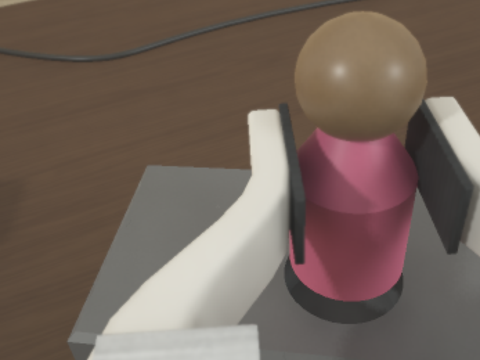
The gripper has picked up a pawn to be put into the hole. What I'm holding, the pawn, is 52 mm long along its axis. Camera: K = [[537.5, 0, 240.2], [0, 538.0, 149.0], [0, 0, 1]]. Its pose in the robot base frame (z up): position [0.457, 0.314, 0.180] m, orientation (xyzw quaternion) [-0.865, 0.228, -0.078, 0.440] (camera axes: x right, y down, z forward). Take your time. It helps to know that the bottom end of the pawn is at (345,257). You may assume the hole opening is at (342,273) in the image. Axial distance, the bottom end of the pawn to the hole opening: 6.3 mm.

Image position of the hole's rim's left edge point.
(284,266)

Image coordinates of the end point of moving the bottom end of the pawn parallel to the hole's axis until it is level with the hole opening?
(343,276)

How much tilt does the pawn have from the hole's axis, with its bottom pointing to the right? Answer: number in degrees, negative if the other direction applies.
0

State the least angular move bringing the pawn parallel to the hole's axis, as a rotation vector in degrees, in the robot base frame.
[0, 0, 0]

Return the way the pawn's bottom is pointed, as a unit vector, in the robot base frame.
[0.00, 0.00, -1.00]

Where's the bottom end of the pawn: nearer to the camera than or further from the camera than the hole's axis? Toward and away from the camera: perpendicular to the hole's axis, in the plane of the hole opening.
Nearer

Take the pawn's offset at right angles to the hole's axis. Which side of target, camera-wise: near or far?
Near.

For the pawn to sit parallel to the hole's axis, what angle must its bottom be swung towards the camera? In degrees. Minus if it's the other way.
0

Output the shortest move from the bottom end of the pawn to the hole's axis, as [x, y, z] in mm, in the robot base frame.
[0.3, 0.8, 0.0]
